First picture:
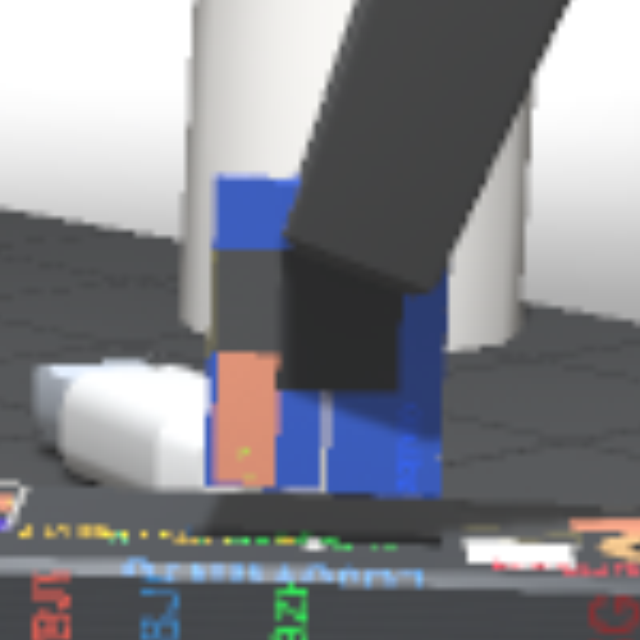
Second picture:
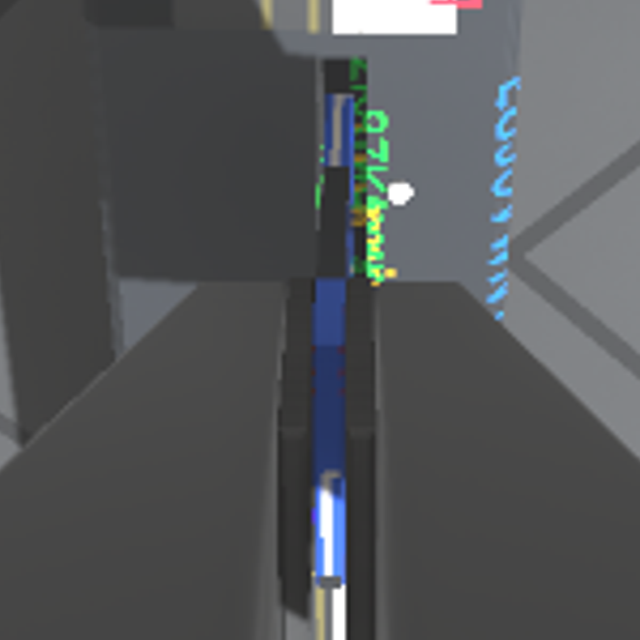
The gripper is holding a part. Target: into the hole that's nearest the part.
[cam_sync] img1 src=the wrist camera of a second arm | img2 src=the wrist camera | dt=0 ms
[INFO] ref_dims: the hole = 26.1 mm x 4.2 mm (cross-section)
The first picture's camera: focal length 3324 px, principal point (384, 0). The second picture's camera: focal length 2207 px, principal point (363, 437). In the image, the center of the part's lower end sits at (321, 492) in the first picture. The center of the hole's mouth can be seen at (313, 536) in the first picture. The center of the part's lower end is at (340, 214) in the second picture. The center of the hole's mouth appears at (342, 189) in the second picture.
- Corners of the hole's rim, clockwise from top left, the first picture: (186, 527), (440, 536), (442, 546), (184, 536)
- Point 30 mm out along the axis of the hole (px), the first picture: (325, 244)
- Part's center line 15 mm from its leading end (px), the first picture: (327, 346)
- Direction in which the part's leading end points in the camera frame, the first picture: [-0.04, 1.00, 0.07]
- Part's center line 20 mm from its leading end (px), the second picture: (333, 367)
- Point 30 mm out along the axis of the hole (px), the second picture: (329, 419)
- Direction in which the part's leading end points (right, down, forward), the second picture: [0.02, -0.66, 0.75]
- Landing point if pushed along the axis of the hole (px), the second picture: (342, 183)
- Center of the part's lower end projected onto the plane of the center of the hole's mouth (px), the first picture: (320, 537)
